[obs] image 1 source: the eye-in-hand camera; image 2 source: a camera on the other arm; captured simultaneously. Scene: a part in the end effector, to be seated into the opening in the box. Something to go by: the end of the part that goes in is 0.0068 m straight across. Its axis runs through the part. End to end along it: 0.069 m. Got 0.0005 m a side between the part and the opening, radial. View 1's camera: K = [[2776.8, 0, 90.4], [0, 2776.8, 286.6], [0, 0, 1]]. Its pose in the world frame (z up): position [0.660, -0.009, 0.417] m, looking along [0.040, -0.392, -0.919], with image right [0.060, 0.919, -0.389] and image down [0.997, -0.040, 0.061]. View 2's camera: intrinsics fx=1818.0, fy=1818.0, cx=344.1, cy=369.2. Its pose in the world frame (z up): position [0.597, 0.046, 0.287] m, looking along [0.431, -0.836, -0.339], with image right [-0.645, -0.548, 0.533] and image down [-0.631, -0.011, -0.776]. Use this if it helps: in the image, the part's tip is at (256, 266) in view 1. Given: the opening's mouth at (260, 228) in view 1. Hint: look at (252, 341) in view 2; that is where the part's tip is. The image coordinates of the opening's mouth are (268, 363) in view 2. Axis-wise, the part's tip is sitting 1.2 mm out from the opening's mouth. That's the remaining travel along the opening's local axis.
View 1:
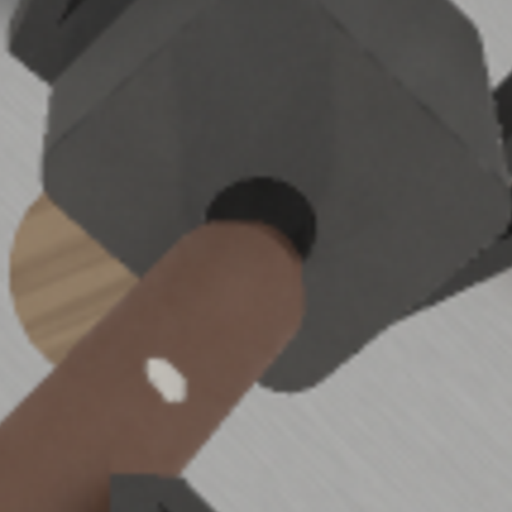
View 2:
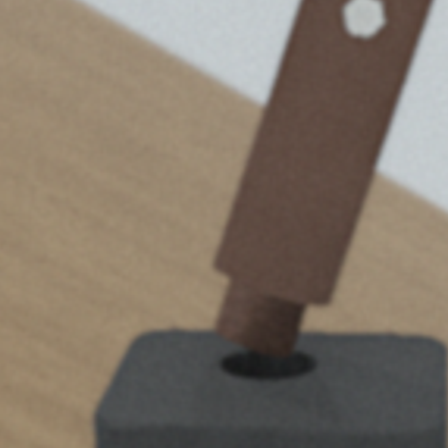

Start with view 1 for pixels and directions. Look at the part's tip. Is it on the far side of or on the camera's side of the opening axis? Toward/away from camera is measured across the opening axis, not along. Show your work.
View 1: tip at (256, 266), opening at (260, 228)
View 2: tip at (252, 341), opening at (268, 363)
Let g be the gap along the axis, d the offset away from view 1's camera, and s the offset to the right in view 1
s ≈ -0.3 mm
In view 1 it looks 2.6 mm out along the axis: 0.47 g + 0.88 d = 2.6
In view 2 it looks 1.8 mm out along the axis: 0.94 g + 0.24 d - 0.22 s = 1.8
Solving: g = 1.3 mm, d = 2.3 mm
Answer: Far side

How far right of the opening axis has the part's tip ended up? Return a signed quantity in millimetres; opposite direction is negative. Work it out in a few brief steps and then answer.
Tip at (256, 266), opening at (260, 228)
Gap along the axis ≈ 1.2 mm
Pushed straight in, it lands at (256, 257)
Its miss has a component of 4.3 px left
Scale that way ≈ 14.36 px/mm
Offset = 4.3 / 14.36 = 0.3 mm
Answer: -0.3

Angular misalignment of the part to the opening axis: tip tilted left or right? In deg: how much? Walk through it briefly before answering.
Tip at (256, 266)
30 mm back along its center line: (97, 442)
If it were straight, that would be at (261, 506)
The difference has a component of 162.4 px left
At about 16.59 px/mm, that's 162.4 / 16.59 = 9.8 mm
Its back end leans asin(9.8 / 30) = 19° that way, so its tip points right
Answer: Right, 19°

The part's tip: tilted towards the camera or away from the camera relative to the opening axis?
Away
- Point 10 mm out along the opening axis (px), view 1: (261, 299)
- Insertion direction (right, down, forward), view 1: [0.04, -0.49, 0.87]
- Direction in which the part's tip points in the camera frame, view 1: [0.37, -0.36, 0.86]
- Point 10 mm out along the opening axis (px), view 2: (267, 243)
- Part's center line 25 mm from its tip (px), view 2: (351, 46)
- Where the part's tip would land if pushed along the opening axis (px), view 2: (252, 356)
